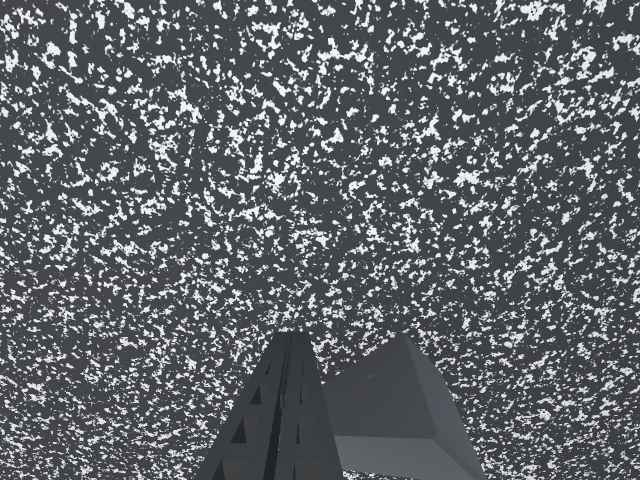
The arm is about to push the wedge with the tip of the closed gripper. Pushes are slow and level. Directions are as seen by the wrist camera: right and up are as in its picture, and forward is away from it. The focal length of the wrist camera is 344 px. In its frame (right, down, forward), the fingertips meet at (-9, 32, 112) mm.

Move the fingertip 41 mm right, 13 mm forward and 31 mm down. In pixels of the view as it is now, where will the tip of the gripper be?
(407, 413)

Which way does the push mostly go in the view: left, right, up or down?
right

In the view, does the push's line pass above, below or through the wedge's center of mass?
Above it

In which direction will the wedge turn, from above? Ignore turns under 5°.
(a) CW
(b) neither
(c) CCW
a

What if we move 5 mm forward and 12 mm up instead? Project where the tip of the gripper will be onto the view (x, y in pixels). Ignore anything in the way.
(293, 298)

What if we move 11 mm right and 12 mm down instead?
(325, 374)

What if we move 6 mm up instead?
(292, 320)

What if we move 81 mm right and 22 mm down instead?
(539, 405)

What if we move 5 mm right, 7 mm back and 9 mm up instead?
(307, 315)
